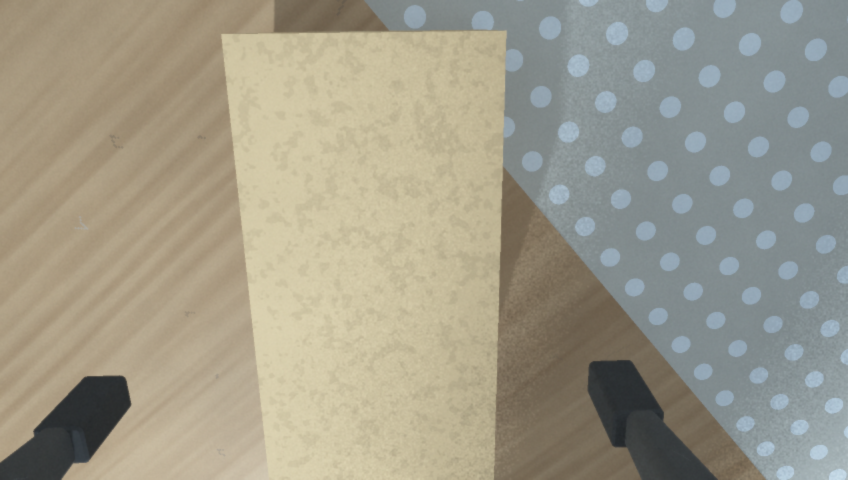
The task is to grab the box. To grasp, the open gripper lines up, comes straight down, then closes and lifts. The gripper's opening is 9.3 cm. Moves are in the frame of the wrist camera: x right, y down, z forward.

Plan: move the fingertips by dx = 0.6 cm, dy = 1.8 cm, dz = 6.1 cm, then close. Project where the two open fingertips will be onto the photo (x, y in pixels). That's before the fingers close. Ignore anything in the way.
(244, 402) and (555, 393)

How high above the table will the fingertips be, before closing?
2.7 cm

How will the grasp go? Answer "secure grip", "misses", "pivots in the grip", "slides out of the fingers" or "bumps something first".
secure grip

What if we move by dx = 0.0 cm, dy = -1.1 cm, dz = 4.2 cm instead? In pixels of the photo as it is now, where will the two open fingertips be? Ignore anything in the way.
(201, 312) and (547, 302)

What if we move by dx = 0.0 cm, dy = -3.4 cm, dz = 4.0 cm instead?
(199, 229) and (548, 217)

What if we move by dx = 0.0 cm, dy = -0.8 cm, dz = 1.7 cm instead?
(164, 339) and (568, 327)

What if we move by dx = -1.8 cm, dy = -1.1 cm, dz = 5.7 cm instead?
(157, 307) and (475, 297)
